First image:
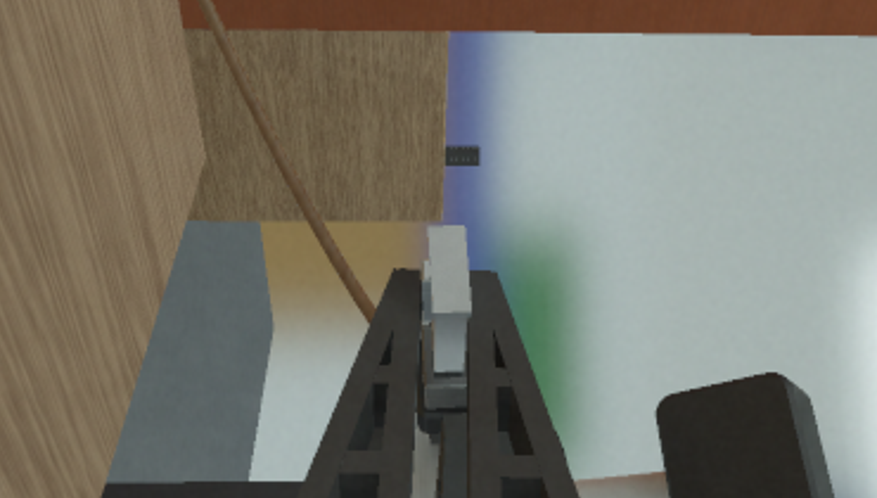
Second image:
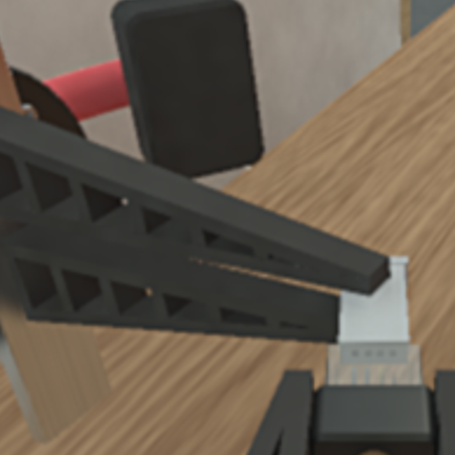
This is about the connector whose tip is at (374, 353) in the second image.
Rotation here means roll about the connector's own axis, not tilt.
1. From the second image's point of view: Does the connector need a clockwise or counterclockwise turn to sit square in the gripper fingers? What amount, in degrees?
5 degrees counterclockwise

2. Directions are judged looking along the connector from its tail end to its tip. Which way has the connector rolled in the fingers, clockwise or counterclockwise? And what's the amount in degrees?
5 degrees counterclockwise

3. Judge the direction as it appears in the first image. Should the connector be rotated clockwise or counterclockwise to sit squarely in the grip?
clockwise

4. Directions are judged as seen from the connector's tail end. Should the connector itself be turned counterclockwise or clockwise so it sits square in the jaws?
clockwise
